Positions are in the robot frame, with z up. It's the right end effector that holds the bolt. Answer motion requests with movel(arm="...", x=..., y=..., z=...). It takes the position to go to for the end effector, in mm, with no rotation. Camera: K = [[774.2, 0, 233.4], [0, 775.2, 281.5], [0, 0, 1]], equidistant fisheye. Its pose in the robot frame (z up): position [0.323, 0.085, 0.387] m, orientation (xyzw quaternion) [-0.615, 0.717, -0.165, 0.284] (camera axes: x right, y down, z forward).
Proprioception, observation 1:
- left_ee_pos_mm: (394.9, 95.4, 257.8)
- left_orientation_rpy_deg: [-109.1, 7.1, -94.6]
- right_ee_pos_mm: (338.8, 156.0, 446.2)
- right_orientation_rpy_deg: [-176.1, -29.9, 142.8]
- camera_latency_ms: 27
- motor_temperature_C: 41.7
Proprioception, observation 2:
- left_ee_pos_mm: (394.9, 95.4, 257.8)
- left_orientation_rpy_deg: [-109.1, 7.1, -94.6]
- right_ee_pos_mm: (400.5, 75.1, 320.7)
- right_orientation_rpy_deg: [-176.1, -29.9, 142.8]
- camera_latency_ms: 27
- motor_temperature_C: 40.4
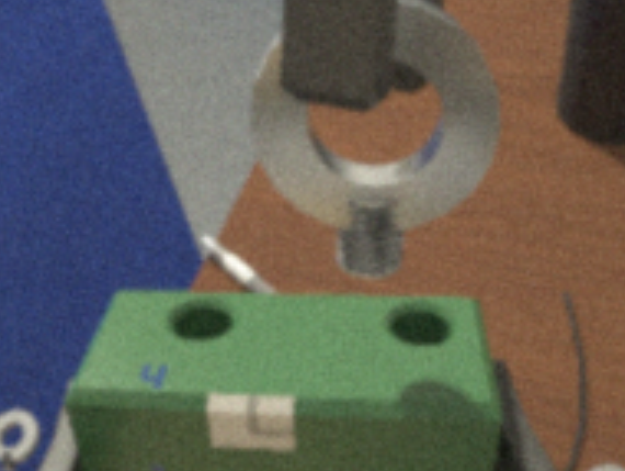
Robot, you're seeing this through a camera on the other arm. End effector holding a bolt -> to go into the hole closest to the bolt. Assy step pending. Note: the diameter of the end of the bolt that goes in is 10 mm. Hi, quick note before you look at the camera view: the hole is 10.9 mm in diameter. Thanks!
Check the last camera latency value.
27 ms
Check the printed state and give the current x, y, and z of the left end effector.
(394.9, 95.4, 257.8)
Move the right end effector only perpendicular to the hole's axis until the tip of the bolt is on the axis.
movel(arm="right", x=407.2, y=64.5, z=316.5)
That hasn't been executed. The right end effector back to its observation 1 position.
movel(arm="right", x=338.8, y=156.0, z=446.2)
